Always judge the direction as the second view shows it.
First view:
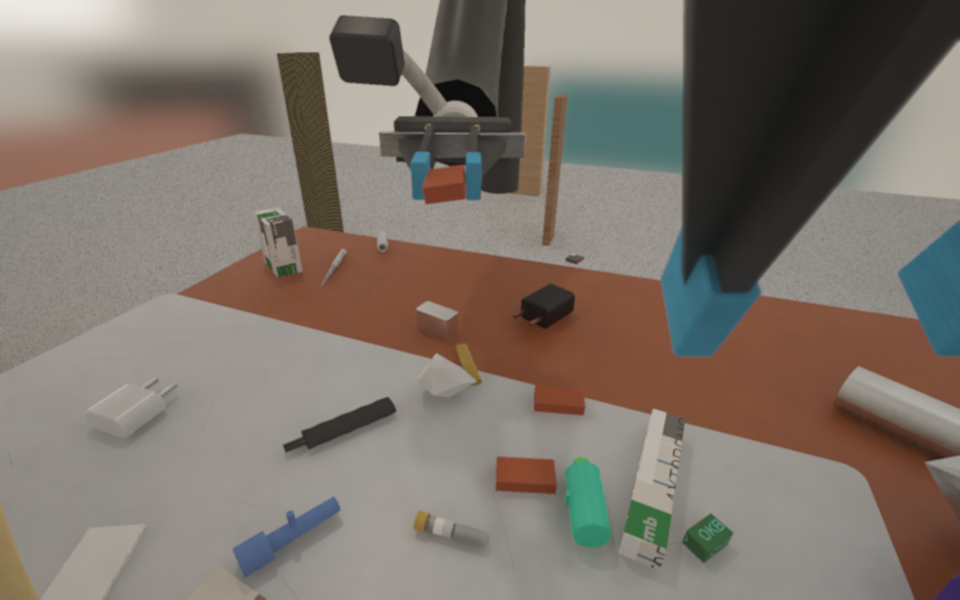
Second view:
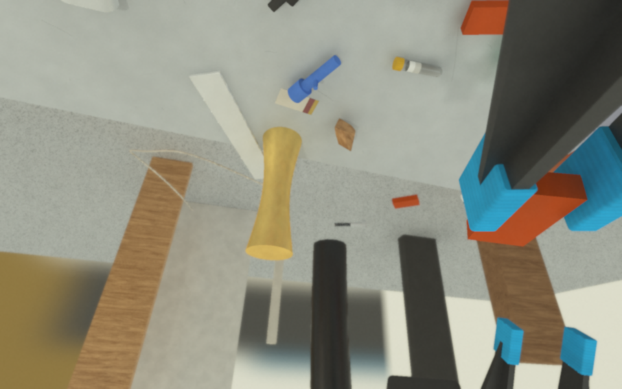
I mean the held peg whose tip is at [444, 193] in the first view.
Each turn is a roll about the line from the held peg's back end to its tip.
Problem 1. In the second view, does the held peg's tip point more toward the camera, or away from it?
Away
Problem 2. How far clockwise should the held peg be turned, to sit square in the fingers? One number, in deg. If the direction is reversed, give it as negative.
-8.2
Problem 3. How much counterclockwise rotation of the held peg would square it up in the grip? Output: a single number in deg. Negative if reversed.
+8.2
